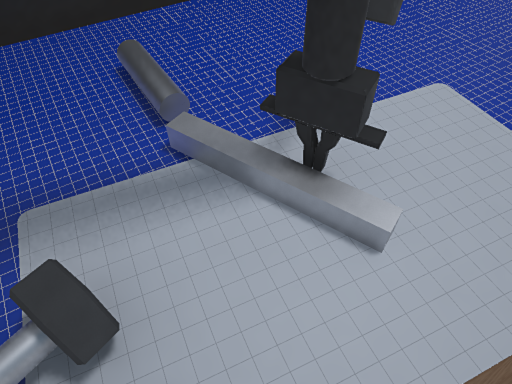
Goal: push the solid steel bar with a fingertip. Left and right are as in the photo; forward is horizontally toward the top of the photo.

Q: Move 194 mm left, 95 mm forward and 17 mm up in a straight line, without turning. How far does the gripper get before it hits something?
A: About 109 mm
